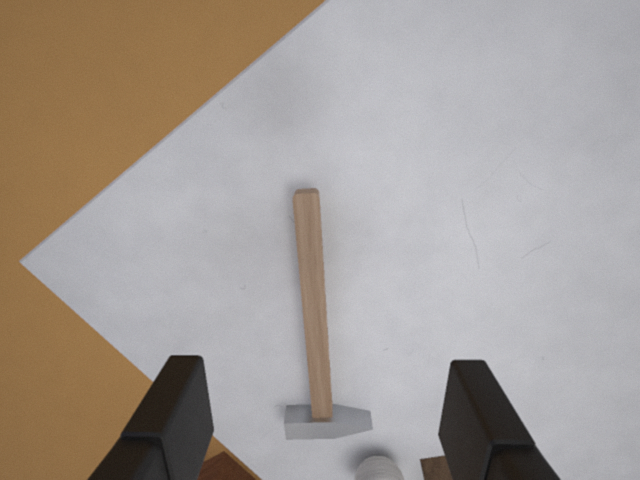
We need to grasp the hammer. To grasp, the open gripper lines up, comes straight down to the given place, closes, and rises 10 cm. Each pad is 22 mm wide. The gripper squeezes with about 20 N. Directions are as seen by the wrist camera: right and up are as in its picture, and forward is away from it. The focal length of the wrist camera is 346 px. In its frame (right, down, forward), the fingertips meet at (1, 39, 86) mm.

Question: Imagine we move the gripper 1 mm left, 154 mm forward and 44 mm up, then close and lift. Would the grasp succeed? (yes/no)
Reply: no
